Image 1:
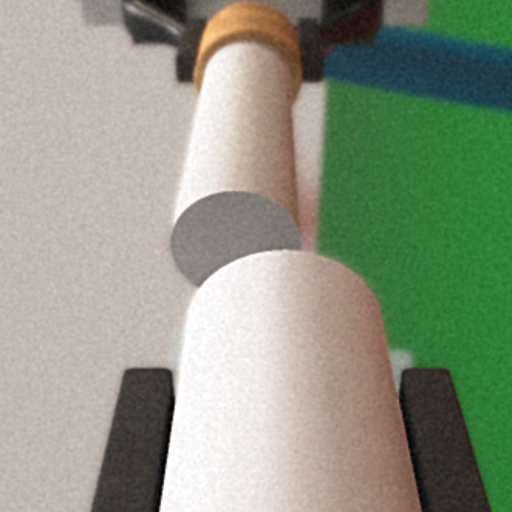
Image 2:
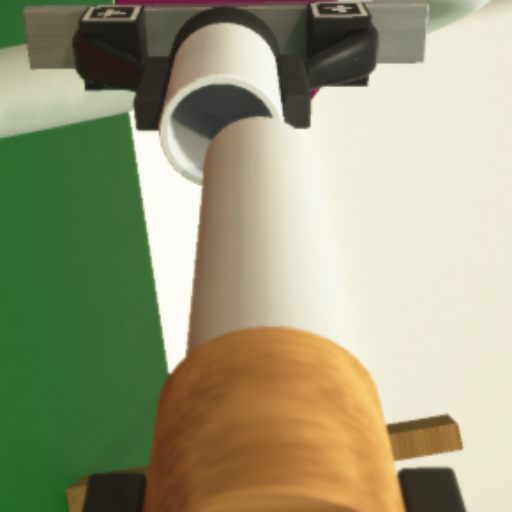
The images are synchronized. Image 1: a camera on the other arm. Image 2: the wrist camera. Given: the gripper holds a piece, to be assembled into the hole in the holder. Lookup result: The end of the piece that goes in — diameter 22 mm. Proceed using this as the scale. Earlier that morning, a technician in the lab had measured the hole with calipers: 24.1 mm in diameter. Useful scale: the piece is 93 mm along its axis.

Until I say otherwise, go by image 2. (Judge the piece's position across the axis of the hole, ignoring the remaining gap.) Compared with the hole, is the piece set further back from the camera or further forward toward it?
Further forward

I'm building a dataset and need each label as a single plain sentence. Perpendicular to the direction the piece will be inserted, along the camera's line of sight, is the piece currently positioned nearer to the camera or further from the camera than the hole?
It is positioned nearer to the camera.

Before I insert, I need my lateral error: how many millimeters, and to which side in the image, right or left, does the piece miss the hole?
7.8 mm, right

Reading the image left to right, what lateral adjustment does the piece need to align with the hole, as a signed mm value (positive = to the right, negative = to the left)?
-7.8 mm
